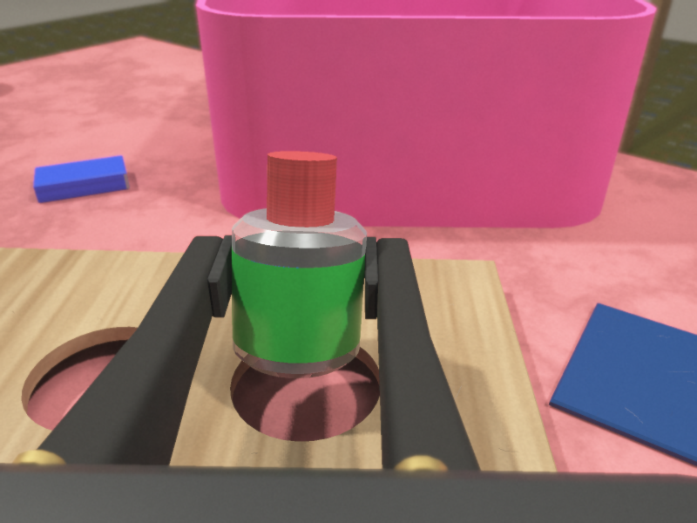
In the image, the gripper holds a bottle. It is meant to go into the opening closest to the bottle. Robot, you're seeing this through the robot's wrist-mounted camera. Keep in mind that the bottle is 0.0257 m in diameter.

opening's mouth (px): (306, 381)
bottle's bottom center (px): (296, 352)
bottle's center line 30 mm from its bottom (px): (300, 208)
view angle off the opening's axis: 45°
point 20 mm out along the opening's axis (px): (302, 306)
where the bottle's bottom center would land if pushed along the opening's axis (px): (297, 380)

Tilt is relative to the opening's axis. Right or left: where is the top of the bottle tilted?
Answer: right

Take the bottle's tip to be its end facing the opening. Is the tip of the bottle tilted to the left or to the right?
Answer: The tip is tilted to the left.

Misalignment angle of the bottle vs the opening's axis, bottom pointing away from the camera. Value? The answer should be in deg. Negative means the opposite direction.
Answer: -16

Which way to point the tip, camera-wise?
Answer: Away from the camera.

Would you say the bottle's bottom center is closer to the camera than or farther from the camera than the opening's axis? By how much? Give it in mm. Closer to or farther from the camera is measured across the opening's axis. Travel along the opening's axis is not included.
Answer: farther, 0.3 mm

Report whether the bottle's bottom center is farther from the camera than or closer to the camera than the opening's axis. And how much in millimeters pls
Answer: farther, 0.3 mm
